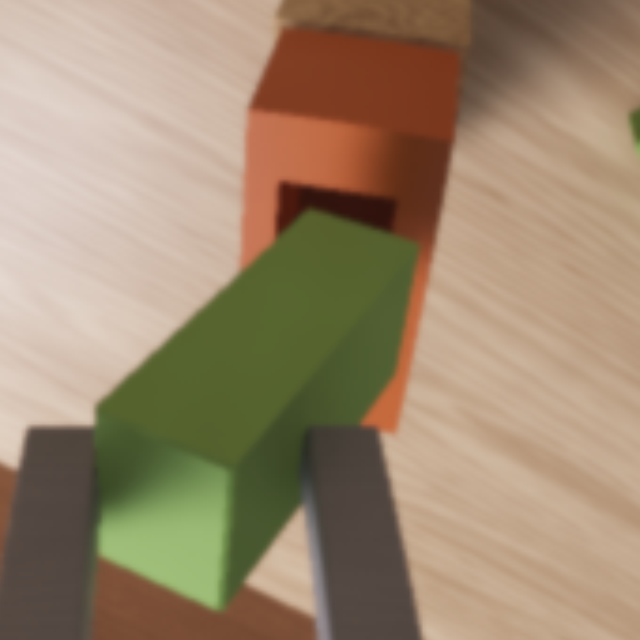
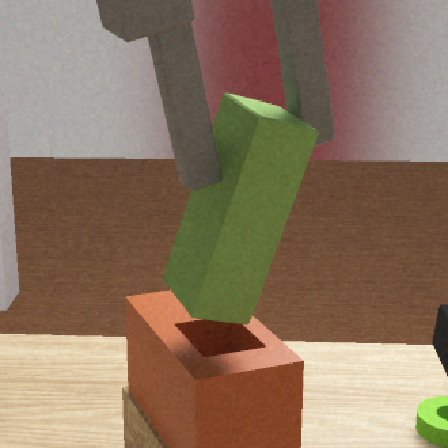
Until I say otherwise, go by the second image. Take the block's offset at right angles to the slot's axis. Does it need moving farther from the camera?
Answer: Yes.

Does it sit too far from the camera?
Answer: No.

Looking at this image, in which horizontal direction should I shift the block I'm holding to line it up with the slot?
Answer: To the right.

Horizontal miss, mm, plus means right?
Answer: -5.1 mm

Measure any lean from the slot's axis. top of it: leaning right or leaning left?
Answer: right

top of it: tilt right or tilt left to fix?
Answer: left
